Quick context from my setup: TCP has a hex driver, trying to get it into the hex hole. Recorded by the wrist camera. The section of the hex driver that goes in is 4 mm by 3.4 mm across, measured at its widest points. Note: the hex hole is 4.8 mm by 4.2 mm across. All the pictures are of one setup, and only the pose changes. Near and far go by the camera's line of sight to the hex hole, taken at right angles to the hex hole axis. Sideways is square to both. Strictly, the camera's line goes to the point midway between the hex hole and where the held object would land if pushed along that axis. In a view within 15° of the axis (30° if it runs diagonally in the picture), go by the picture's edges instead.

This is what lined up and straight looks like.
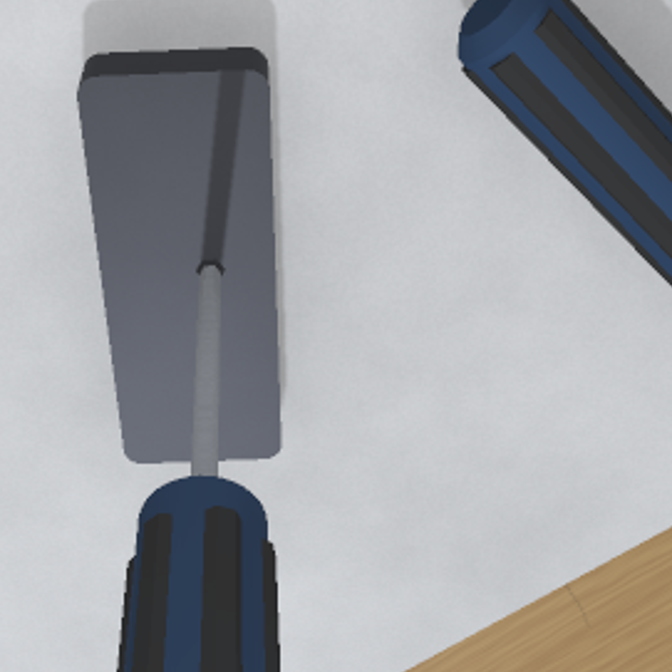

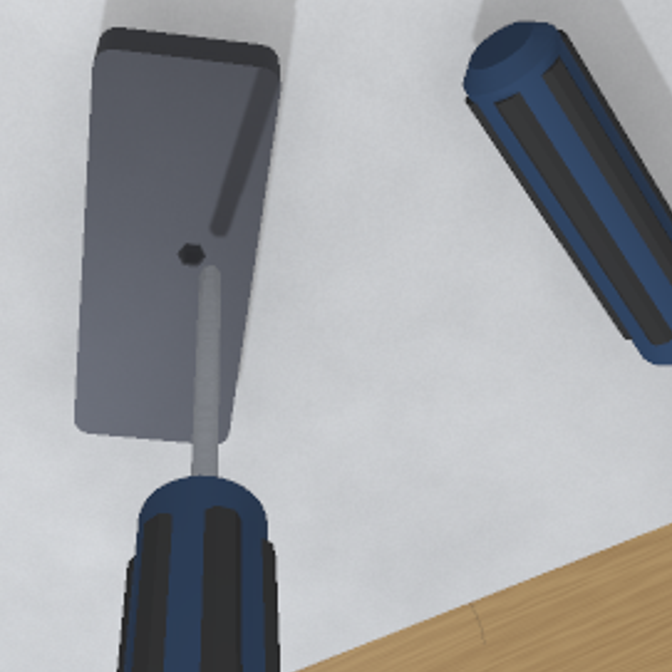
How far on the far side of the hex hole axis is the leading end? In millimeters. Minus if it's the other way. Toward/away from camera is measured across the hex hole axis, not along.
-0.3
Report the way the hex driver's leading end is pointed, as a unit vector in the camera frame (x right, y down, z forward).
[-0.02, -0.59, 0.80]

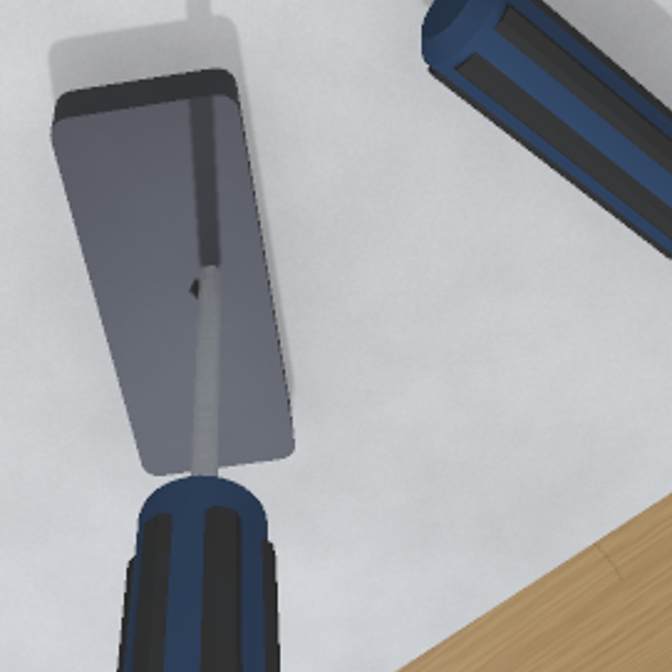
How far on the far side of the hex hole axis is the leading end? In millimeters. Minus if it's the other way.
-4.4
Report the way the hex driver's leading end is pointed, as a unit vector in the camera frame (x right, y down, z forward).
[-0.02, -0.59, 0.80]

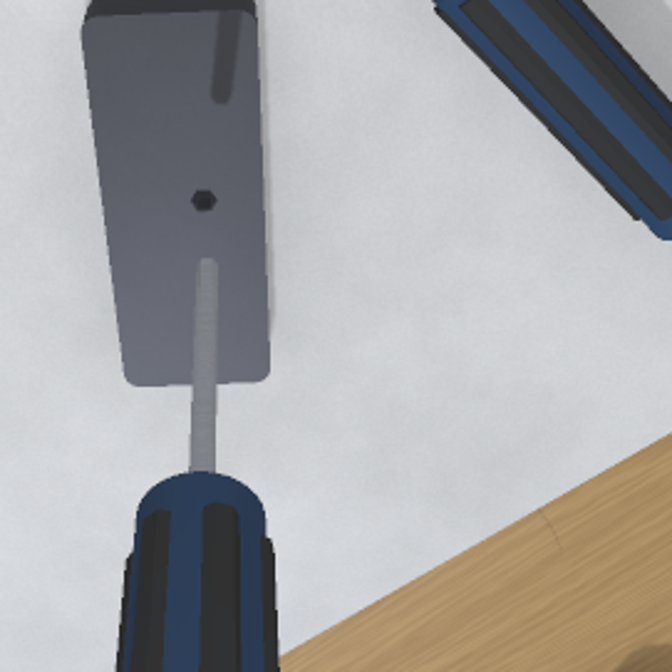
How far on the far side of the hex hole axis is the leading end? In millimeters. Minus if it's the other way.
-0.2
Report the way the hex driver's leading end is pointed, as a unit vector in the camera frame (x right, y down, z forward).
[-0.02, -0.61, 0.80]

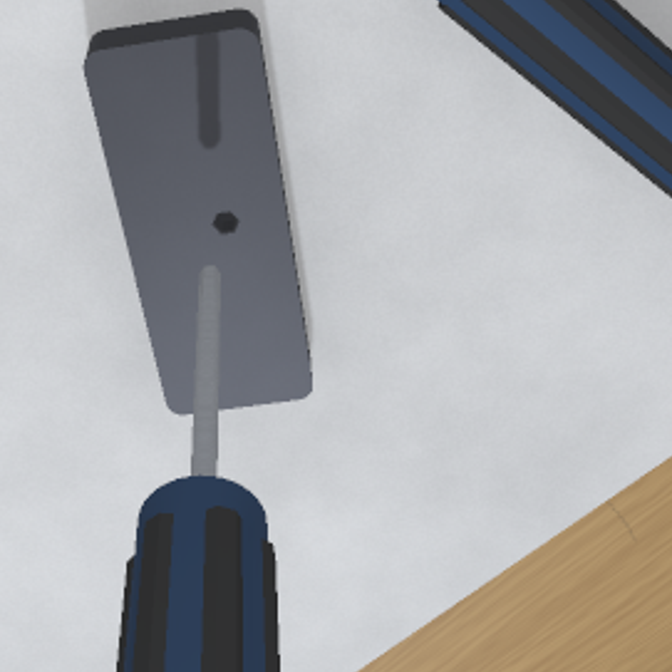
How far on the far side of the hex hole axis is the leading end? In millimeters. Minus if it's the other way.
-0.3
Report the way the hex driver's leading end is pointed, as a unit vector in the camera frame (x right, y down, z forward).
[-0.02, -0.59, 0.80]

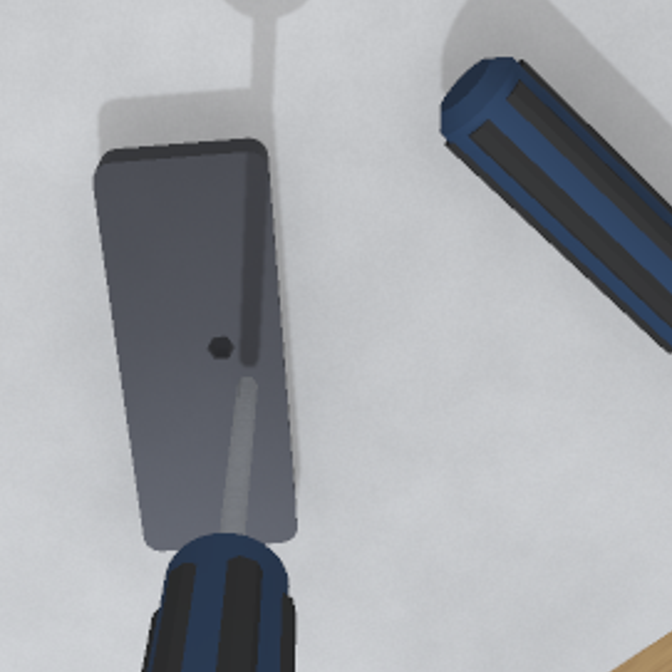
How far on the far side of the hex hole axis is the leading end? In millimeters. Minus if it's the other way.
+5.8
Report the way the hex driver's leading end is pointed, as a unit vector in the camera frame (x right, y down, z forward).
[0.04, -0.43, 0.90]

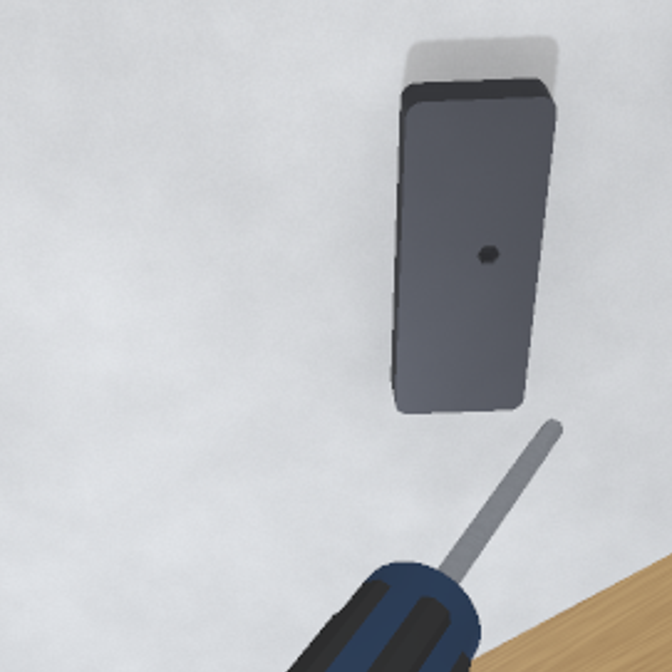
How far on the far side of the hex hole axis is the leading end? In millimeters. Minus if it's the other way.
-3.3
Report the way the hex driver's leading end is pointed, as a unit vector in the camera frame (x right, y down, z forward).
[0.47, -0.37, 0.80]

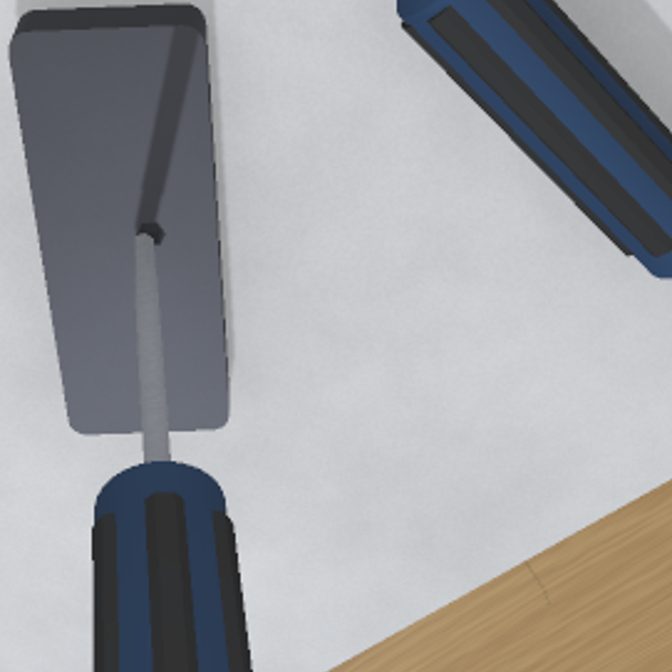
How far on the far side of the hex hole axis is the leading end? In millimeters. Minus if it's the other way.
+0.5
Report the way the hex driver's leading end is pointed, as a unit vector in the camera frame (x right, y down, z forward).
[-0.11, -0.64, 0.76]
